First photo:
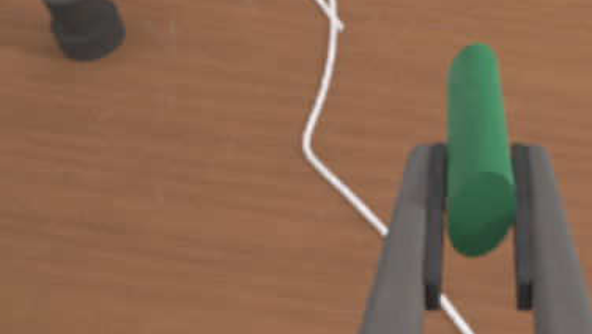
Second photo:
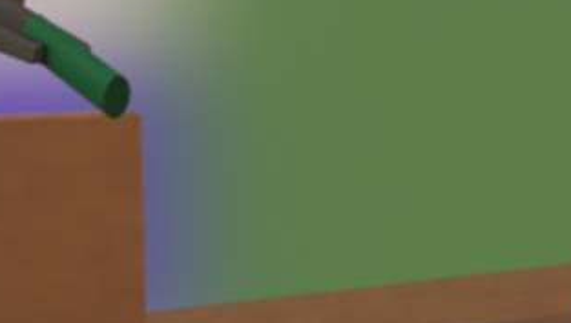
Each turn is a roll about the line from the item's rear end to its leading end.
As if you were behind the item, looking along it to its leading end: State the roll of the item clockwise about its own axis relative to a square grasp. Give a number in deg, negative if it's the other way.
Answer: 15.5
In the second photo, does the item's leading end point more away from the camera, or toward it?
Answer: Toward
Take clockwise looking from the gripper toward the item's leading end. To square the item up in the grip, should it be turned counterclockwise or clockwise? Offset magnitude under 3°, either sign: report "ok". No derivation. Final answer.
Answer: Counterclockwise
